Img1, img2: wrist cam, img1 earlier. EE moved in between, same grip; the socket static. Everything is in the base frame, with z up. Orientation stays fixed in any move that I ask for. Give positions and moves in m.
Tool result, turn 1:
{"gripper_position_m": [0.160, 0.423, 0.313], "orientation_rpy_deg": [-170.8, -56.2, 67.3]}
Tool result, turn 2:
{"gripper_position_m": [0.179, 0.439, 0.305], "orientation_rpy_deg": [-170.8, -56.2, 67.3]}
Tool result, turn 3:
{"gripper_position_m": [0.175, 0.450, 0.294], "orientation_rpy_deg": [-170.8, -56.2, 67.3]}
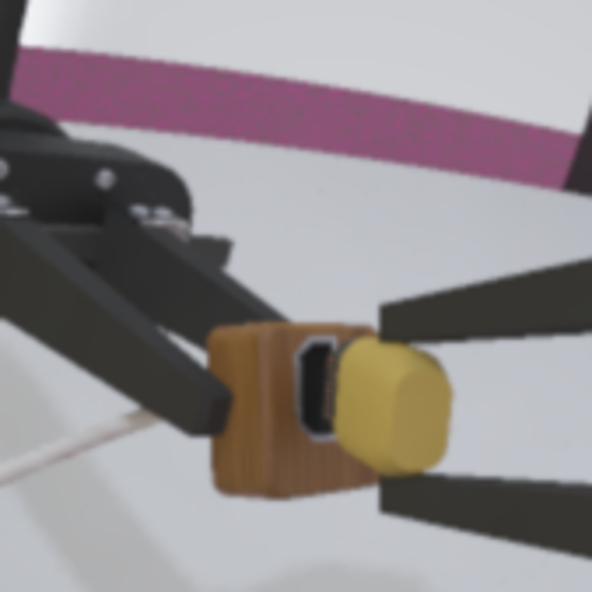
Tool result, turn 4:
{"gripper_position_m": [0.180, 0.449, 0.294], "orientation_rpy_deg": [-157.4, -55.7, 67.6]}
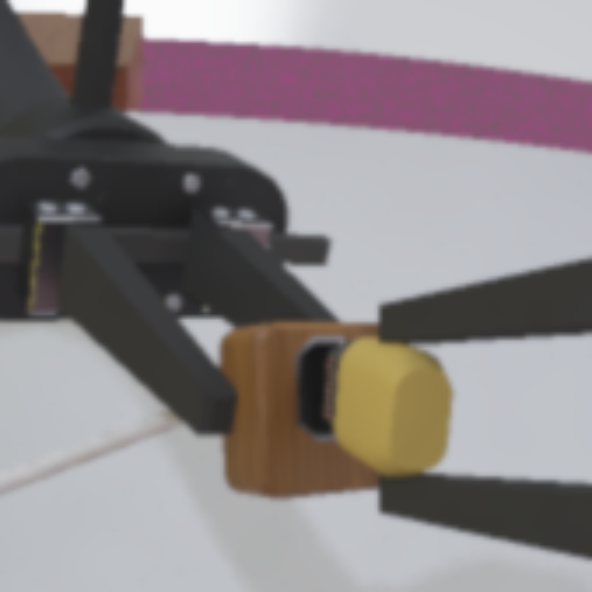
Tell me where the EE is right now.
[0.180, 0.449, 0.294]
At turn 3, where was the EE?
[0.175, 0.450, 0.294]
